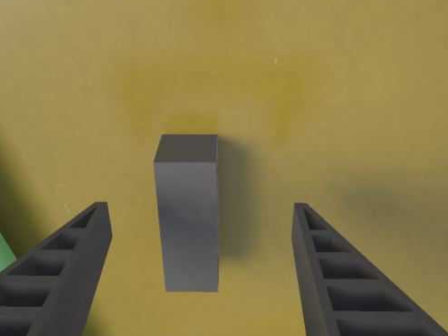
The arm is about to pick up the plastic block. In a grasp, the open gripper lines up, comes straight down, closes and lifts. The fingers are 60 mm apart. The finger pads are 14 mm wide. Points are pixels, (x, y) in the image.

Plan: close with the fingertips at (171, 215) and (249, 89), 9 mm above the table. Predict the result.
A finger hits the plastic block on the way in.
